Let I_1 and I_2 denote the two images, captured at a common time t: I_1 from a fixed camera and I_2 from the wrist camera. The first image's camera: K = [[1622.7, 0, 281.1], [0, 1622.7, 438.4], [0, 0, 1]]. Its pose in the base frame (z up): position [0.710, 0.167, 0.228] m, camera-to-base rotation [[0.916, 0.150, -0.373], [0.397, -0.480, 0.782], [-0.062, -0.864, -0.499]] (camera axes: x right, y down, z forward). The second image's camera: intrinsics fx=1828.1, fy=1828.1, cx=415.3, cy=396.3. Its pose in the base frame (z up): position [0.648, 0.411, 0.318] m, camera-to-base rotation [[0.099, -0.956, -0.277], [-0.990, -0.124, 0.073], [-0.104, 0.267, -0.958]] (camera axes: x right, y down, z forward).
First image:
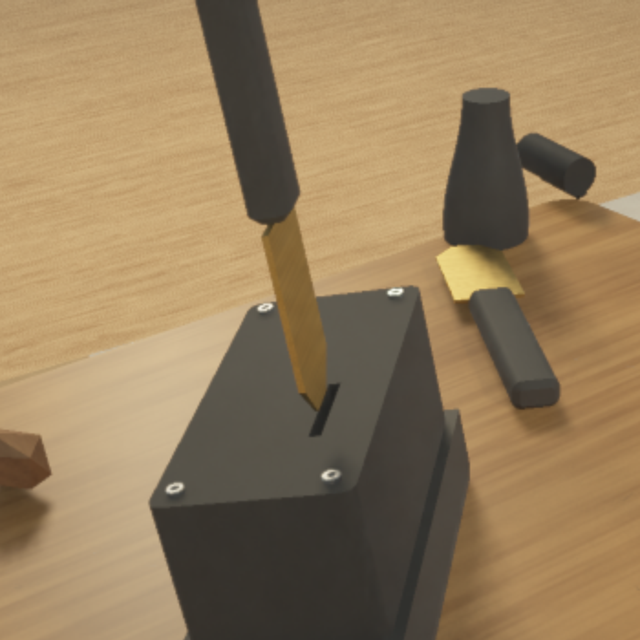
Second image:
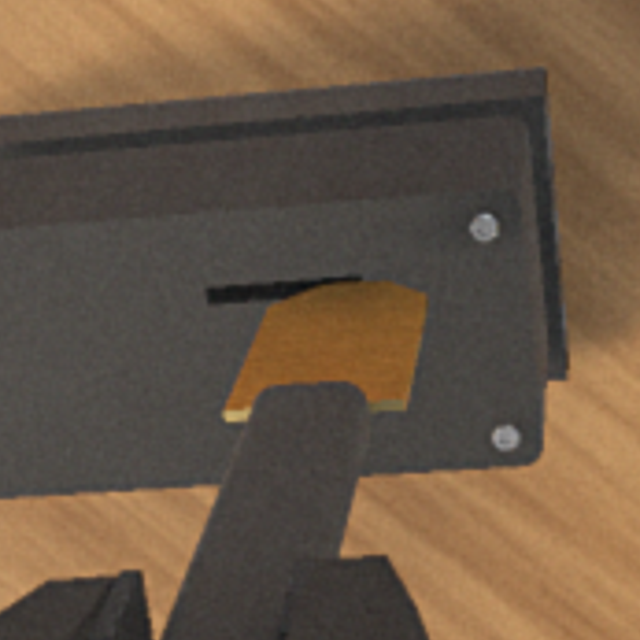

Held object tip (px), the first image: [320, 400]
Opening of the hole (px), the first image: [324, 409]
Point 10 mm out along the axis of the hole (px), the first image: [315, 369]
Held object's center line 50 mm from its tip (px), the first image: [268, 178]
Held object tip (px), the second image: [354, 284]
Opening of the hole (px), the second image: [284, 290]
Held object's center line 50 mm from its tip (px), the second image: [305, 437]
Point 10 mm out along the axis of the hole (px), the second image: [273, 316]
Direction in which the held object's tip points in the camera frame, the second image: [0.09, -0.42, 0.91]
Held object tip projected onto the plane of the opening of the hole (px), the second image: [361, 263]
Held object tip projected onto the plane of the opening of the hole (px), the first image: [329, 435]
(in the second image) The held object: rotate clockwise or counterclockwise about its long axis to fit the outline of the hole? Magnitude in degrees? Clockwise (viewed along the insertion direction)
0°
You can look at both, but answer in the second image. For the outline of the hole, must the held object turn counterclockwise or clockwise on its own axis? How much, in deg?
0°
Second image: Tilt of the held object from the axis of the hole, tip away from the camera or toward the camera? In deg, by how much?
0°
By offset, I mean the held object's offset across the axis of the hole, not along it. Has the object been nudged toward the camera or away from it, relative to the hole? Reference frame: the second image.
Toward it
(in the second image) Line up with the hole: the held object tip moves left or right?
Left
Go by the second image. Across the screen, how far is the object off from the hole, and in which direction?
9.3 mm to the right
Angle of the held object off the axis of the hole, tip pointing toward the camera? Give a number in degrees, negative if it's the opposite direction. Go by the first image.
0
